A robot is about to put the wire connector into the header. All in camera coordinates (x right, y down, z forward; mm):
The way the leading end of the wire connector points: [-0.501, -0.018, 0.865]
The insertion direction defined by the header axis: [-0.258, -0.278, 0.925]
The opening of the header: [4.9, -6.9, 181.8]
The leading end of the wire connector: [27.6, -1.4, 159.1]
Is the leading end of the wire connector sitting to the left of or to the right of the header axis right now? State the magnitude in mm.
16 mm right

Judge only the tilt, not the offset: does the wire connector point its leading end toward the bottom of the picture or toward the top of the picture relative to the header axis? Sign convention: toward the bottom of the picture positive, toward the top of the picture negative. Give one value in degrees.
+13

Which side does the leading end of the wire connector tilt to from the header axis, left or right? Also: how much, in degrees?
16° left

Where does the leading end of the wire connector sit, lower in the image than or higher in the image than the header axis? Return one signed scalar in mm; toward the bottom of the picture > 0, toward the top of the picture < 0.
-1
